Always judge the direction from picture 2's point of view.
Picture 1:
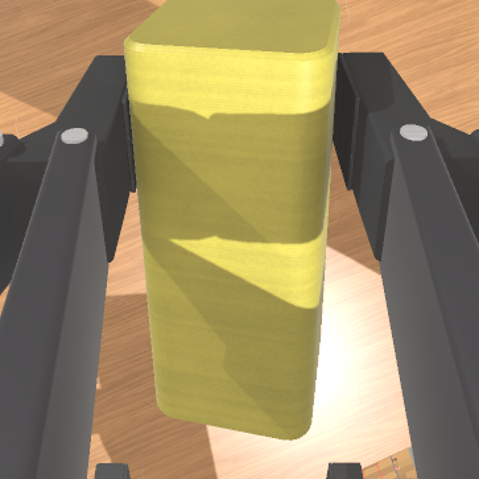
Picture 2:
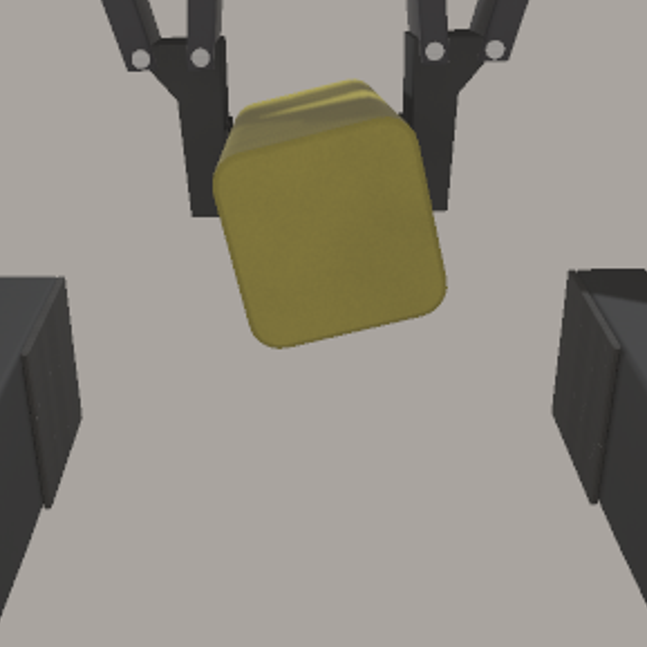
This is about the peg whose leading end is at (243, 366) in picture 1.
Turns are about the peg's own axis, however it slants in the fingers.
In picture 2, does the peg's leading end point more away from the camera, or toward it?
toward
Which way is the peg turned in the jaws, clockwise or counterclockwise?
counterclockwise
